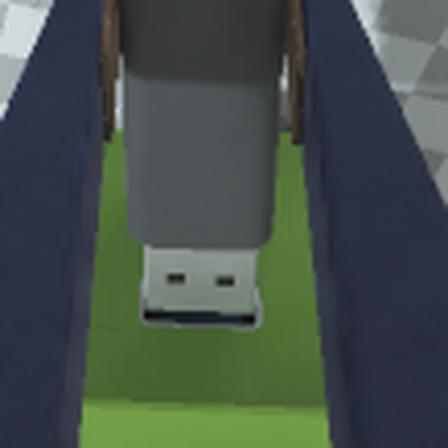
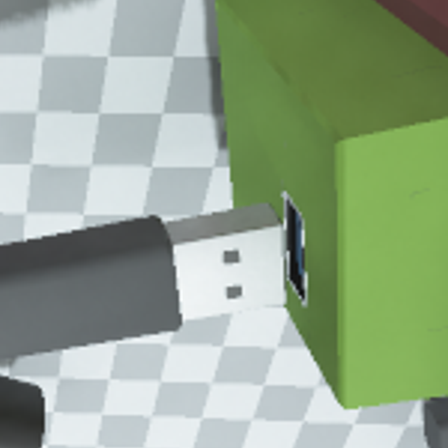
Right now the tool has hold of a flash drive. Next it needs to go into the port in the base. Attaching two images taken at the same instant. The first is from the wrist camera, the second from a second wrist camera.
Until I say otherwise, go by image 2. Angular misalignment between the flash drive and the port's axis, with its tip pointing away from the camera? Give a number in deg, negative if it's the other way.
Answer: 0.2
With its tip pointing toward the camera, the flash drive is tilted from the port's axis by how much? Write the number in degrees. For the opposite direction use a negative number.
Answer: -0.2
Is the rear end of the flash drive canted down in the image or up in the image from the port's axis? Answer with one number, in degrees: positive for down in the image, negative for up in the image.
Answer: -0.2
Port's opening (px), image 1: (199, 303)
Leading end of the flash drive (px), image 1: (199, 294)
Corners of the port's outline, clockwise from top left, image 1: (144, 281), (254, 285), (256, 325), (143, 321)
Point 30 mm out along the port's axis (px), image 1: (199, 112)
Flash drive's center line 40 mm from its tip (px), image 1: (201, 23)
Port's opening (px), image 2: (294, 249)
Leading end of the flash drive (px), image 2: (278, 253)
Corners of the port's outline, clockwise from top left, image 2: (284, 193), (301, 218), (304, 303), (288, 276)
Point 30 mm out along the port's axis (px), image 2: (33, 297)
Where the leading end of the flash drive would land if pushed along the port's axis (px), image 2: (295, 250)
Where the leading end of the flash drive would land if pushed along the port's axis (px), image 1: (199, 304)
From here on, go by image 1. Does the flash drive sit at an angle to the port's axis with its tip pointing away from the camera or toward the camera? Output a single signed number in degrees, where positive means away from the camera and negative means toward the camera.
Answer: 0.0
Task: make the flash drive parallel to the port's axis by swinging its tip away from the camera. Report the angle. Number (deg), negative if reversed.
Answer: 0.0
